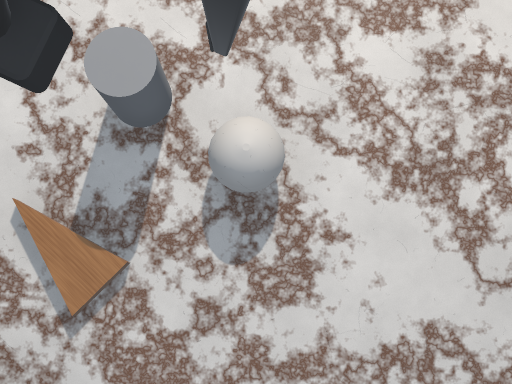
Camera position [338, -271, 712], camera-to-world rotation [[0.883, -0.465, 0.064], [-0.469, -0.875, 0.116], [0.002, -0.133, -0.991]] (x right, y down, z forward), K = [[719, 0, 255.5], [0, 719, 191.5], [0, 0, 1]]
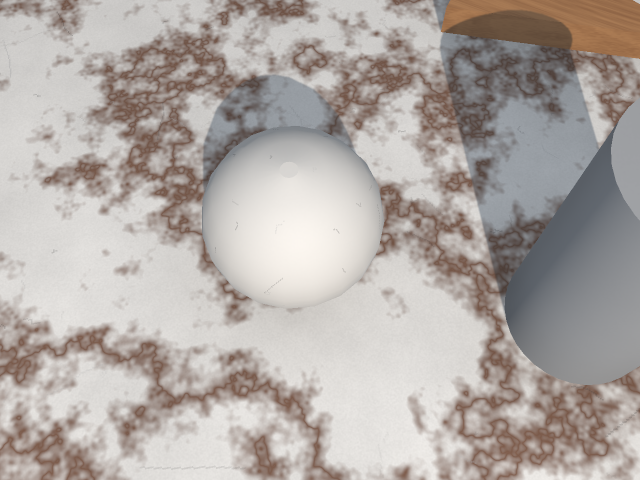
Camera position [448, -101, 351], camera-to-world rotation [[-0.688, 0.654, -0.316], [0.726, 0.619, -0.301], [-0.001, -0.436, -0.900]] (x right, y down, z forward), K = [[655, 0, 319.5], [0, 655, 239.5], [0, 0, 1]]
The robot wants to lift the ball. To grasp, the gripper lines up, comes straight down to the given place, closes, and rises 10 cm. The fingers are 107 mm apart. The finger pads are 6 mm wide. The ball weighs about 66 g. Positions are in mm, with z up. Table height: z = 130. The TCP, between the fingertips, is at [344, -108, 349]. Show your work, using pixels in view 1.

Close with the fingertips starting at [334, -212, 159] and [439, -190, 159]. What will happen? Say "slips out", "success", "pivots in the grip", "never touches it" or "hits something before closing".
Open fingertips: [213, 222] and [319, 135]
Their height above the table: 29 mm
Way in: clear.
The fingers overlap it by 21 mm from their tips.
They meet a corner or a slope.
That's too steep for friction to hold.
Answer: slips out
